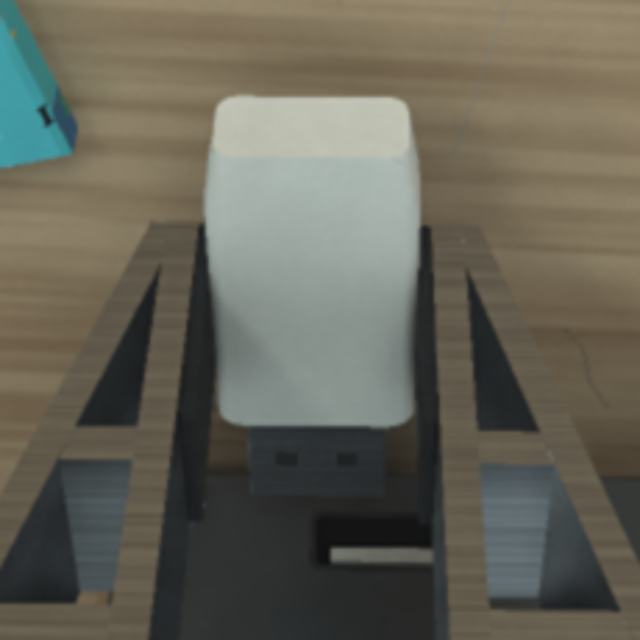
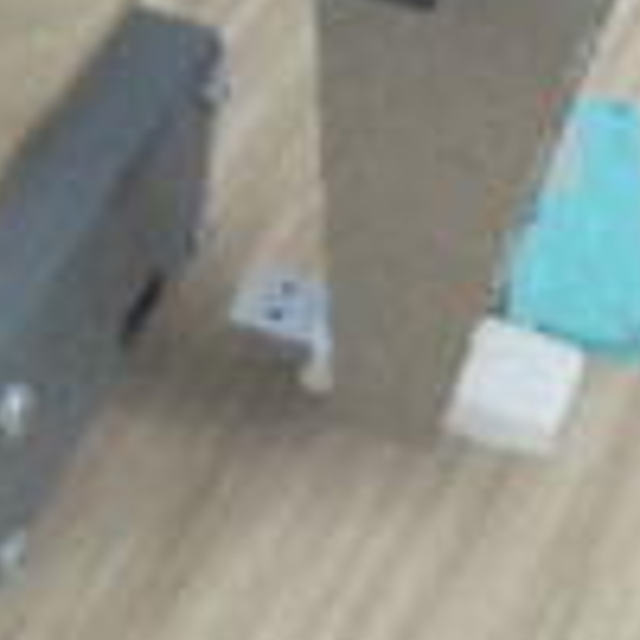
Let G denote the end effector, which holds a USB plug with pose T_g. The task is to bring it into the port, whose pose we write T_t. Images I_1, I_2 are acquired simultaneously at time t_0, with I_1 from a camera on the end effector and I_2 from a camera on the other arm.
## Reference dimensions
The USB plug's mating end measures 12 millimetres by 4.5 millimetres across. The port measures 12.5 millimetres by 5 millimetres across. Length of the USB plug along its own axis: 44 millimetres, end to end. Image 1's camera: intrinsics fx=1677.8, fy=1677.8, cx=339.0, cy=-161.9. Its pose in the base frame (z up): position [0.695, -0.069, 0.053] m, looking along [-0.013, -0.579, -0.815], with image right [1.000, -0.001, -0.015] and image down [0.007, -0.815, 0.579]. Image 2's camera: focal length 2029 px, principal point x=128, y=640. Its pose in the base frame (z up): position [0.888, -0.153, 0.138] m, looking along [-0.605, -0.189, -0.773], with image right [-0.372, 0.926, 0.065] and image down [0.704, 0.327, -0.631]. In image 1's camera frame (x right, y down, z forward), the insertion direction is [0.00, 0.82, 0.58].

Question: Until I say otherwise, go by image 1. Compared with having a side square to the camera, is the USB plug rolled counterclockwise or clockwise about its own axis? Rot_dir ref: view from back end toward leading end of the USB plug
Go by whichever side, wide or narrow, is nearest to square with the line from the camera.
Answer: Clockwise
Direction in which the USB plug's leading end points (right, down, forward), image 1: [0.00, 0.82, 0.58]
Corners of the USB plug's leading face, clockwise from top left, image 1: x=253, y=452, x=384, y=454, x=384, y=498, x=250, y=496
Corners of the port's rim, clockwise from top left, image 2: x=161, y=263, x=158, y=292, x=123, y=350, x=125, y=321
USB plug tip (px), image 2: x=238, y=301
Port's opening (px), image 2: x=142, y=306

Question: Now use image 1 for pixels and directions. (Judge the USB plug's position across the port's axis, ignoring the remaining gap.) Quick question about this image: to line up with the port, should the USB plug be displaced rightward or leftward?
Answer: It should be displaced rightward.
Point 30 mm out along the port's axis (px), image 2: x=361, y=376
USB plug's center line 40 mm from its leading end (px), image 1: x=312, y=165
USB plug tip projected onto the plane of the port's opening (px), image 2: x=159, y=276
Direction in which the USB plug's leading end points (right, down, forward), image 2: [-0.93, -0.33, 0.19]
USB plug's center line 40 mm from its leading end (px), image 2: x=534, y=394
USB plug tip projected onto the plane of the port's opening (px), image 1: x=319, y=545
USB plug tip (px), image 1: x=318, y=475
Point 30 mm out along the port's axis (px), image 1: x=386, y=337
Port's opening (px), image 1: x=381, y=541
